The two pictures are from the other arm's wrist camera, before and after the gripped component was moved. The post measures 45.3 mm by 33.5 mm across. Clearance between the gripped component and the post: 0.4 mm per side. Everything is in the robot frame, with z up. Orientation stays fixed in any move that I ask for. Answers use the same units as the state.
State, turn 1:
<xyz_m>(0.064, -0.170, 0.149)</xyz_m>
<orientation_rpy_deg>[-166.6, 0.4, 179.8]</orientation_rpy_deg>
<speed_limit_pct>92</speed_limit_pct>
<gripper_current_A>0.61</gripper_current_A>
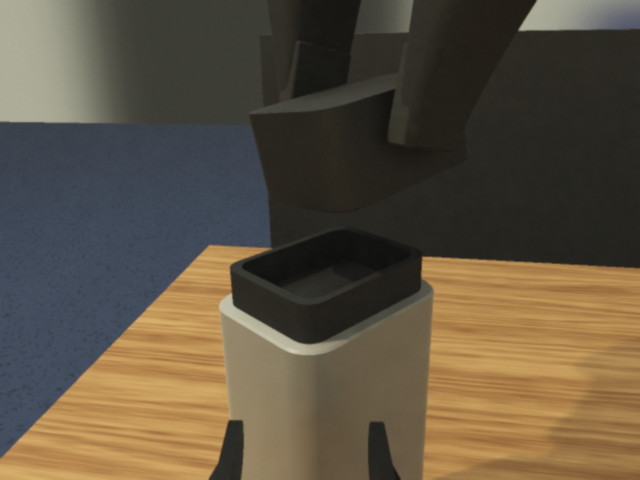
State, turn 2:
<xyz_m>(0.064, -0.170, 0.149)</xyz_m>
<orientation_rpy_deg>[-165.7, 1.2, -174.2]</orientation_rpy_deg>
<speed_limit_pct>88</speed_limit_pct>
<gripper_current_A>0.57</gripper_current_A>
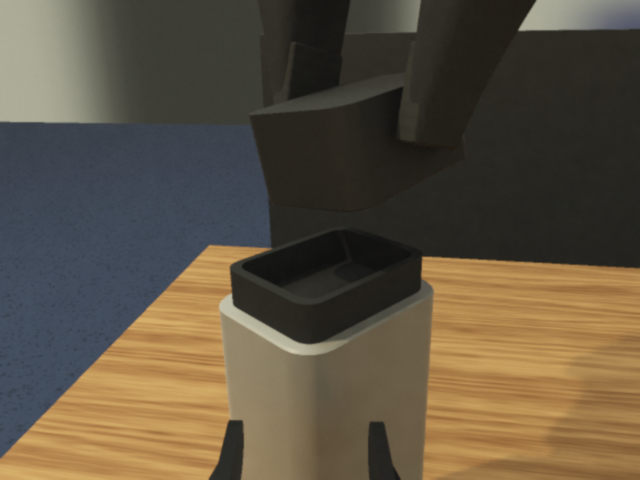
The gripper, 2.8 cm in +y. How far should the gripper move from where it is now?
(0.000, 0.028, 0.000)

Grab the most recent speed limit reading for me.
88%

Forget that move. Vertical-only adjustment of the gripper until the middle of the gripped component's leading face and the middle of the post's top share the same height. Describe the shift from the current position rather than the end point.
(0.000, 0.000, -0.019)
